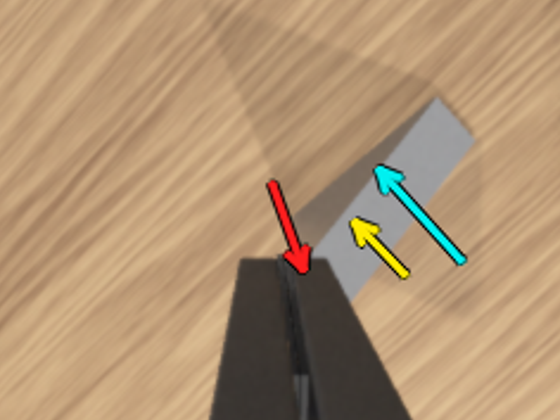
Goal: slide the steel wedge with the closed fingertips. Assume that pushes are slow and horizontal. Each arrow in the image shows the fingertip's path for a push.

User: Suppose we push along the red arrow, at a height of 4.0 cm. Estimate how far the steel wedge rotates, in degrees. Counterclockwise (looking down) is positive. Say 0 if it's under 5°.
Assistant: 18
